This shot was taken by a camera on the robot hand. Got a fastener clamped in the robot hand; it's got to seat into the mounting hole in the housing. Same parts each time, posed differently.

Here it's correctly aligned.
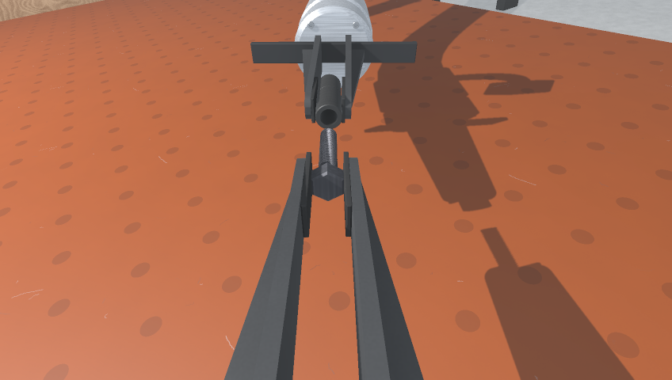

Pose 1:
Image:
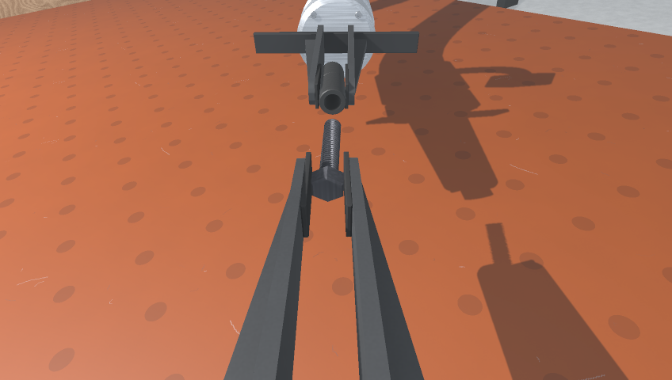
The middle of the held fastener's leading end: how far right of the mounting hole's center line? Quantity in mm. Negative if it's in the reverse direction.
0.0
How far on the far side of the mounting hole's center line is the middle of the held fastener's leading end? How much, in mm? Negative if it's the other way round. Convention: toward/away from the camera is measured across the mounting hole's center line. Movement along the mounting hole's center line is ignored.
0.3
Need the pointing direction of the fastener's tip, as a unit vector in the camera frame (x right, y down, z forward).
[0.04, -0.73, 0.68]

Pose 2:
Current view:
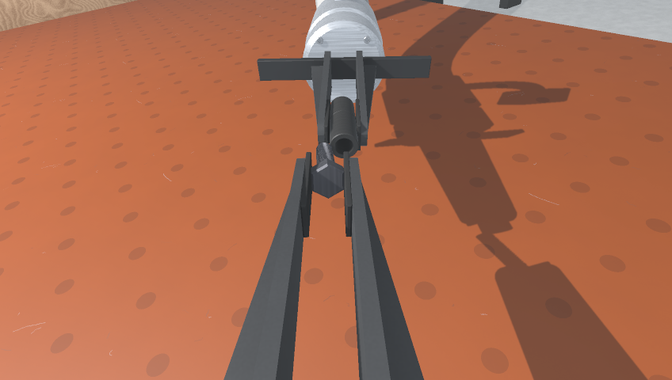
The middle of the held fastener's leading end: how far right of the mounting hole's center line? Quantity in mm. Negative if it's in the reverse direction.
-9.7
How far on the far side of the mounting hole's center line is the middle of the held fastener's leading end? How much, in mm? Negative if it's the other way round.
1.2
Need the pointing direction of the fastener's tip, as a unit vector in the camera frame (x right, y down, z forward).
[-0.07, -0.39, 0.92]

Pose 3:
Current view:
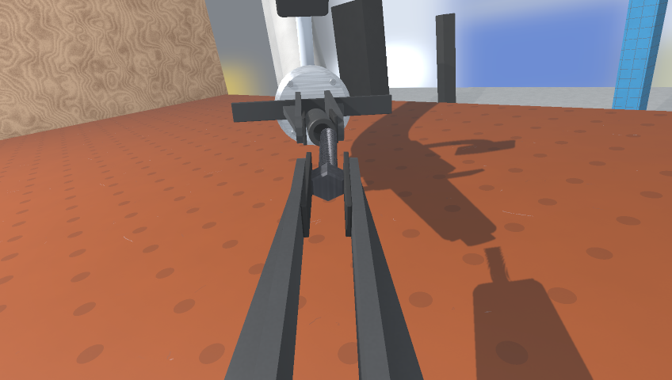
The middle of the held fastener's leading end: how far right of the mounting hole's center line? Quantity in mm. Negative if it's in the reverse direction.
2.2
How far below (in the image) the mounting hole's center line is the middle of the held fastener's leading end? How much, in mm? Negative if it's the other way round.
-0.1
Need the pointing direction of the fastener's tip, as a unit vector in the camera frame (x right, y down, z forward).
[-0.01, -0.61, 0.79]

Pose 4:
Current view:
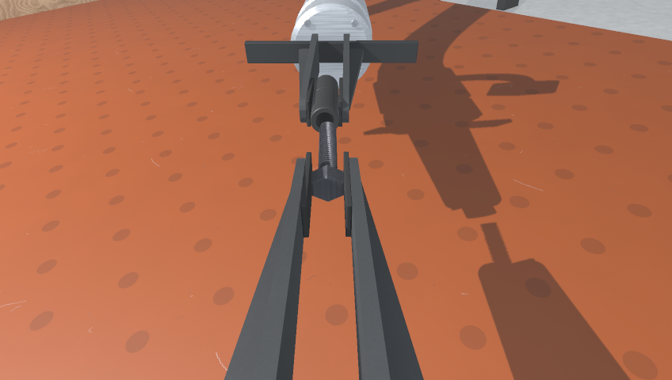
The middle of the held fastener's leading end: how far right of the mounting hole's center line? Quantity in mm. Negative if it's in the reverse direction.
1.5
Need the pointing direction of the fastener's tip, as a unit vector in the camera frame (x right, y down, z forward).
[-0.02, -0.70, 0.71]

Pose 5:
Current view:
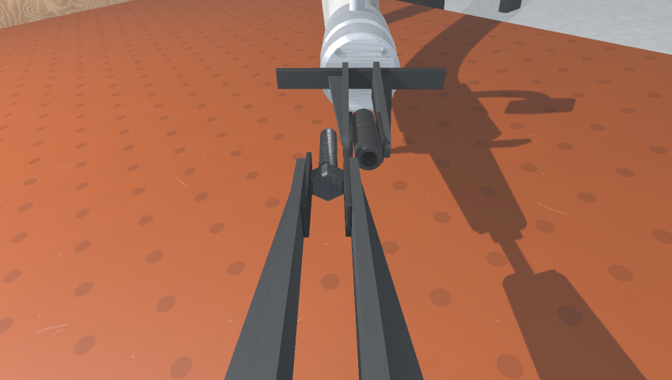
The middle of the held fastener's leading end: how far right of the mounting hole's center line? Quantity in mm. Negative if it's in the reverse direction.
-18.8
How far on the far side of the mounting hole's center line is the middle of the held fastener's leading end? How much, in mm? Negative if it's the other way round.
-16.2
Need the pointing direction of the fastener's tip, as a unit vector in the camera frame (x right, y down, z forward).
[-0.01, -0.61, 0.79]
